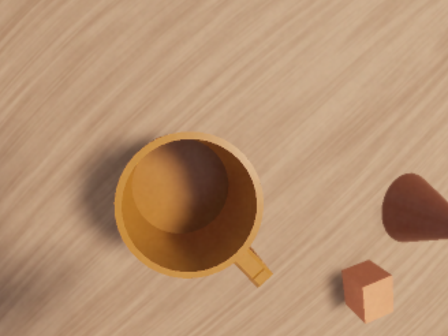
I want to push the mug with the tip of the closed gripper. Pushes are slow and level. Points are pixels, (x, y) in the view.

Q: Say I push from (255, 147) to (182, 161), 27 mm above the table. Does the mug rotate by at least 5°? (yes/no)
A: yes
